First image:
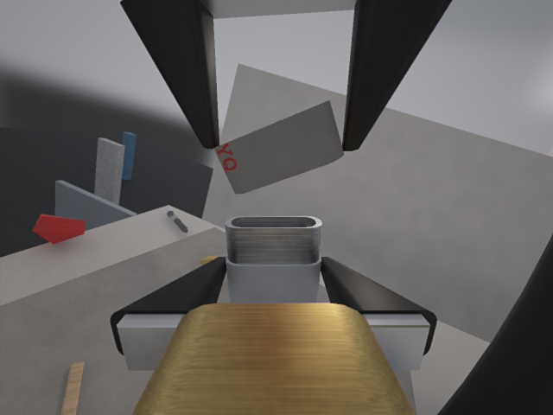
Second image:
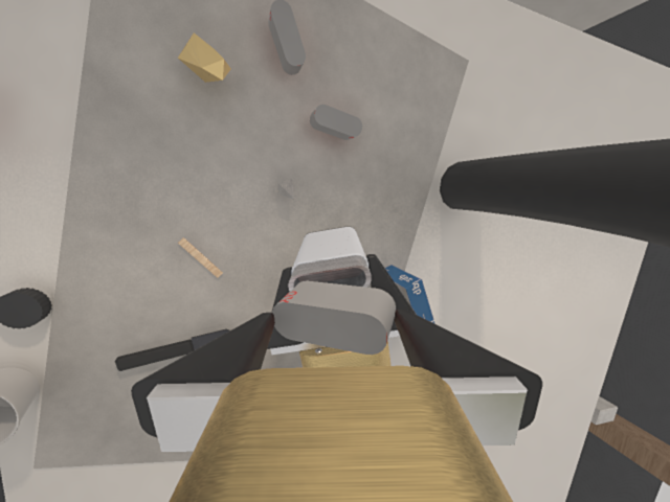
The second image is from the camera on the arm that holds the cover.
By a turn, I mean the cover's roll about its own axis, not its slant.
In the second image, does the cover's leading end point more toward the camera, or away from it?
away
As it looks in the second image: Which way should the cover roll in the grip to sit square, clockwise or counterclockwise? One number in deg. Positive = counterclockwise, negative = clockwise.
-2
